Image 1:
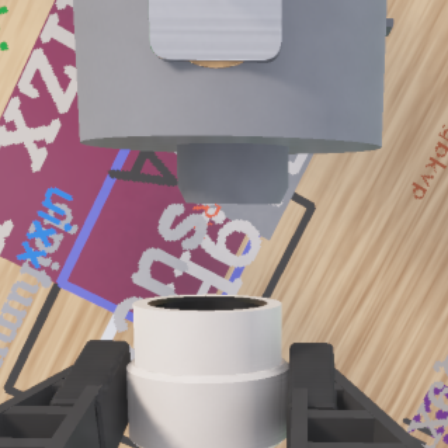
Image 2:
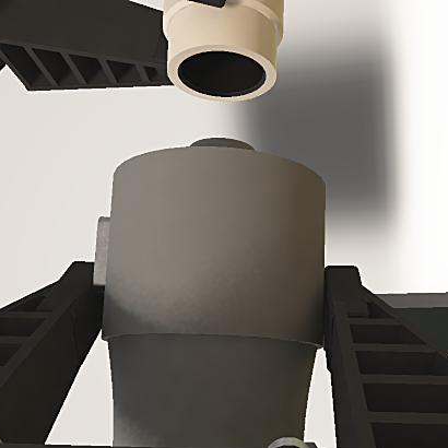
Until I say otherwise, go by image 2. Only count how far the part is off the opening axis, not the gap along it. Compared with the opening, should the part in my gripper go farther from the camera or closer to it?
It should go closer to the camera.

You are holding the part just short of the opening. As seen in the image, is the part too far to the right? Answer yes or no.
Yes

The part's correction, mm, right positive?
-0.6 mm

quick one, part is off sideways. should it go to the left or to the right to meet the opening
to the left
